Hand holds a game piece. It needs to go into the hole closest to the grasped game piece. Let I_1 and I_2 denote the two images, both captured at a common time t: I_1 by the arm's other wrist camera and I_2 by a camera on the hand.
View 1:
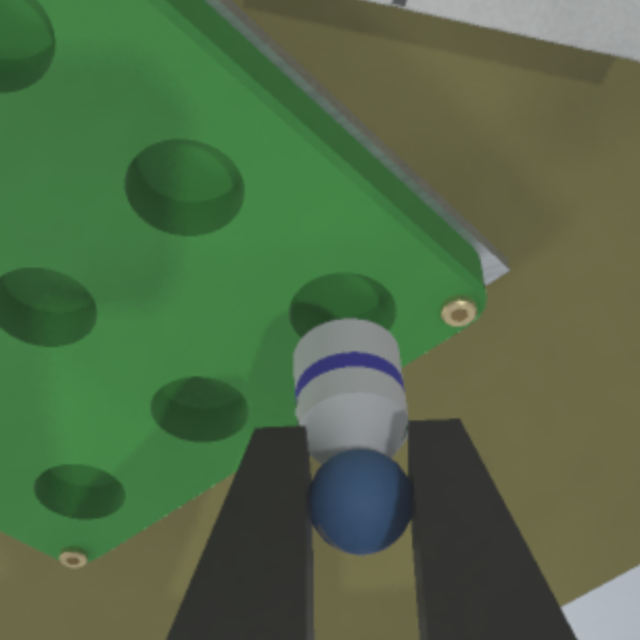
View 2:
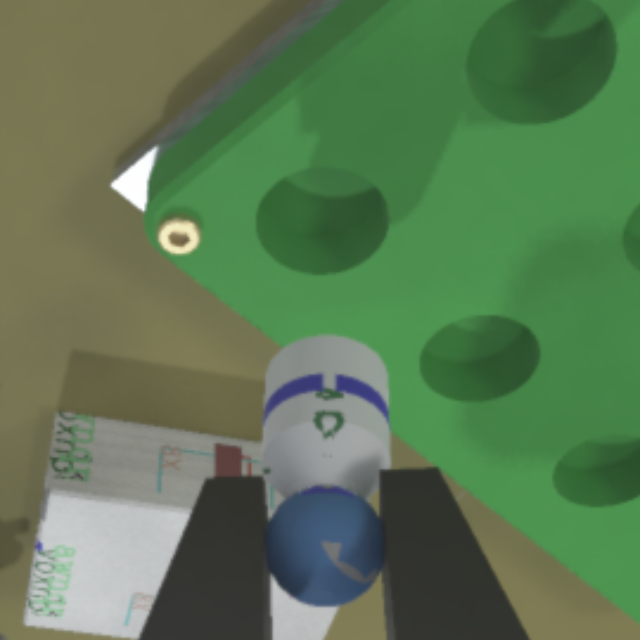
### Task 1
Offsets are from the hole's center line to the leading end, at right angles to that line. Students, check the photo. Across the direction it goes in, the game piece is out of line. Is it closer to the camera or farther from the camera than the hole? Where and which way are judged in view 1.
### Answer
Closer
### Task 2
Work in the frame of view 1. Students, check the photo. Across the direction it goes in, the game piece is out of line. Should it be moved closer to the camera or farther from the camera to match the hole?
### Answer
Farther
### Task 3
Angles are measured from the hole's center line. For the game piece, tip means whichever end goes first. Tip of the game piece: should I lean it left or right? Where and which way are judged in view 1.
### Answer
Right.
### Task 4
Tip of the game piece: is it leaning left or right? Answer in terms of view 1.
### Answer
Left.
